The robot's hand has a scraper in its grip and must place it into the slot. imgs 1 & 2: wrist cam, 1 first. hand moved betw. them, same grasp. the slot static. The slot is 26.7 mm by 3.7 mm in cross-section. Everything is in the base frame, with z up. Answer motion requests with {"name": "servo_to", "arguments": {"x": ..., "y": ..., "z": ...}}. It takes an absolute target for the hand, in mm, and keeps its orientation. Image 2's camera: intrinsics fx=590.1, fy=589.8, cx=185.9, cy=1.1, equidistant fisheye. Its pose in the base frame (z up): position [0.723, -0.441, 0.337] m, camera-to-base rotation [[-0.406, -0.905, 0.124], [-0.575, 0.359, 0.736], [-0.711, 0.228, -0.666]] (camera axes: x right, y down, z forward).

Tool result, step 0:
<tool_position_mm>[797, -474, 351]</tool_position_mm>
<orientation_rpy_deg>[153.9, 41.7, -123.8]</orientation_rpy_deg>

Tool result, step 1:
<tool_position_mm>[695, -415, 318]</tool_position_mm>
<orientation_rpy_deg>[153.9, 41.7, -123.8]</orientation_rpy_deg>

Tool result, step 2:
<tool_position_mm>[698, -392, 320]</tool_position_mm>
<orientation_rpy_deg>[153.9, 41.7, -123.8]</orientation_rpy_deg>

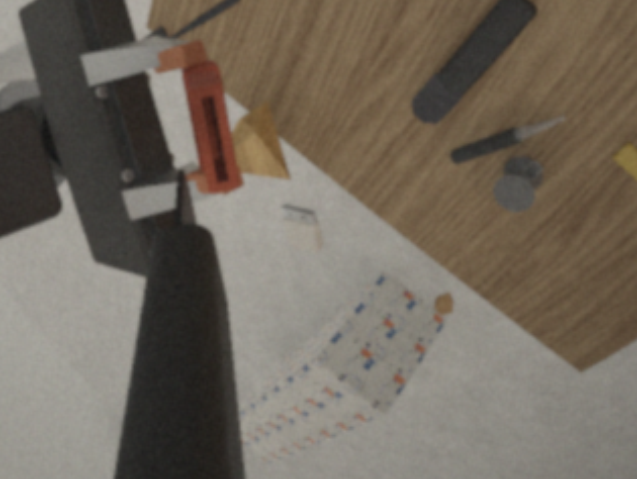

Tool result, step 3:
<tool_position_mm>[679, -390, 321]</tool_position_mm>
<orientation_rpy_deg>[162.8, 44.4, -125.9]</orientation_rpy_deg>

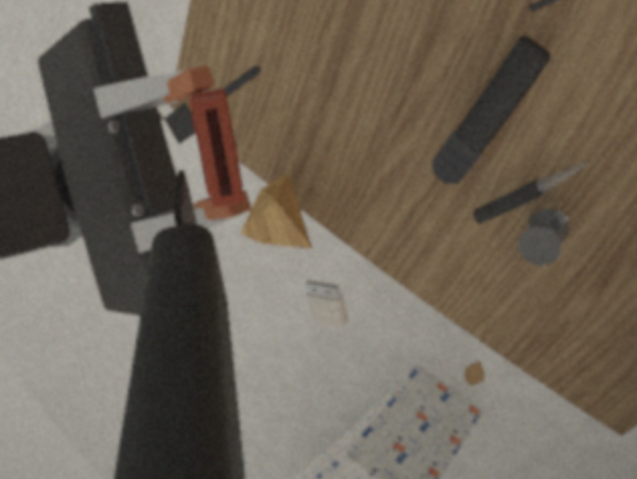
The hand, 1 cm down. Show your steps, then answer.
Now at [679, -390, 321]
Move by [0, 0, -10]
x: 679 + 0 = 679
y: -390 + 0 = -390
z: 321 - 10 = 311
Answer: {"name": "servo_to", "arguments": {"x": 679, "y": -390, "z": 311}}

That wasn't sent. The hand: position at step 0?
[797, -474, 351]

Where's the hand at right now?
[679, -390, 321]

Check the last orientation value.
[162.8, 44.4, -125.9]
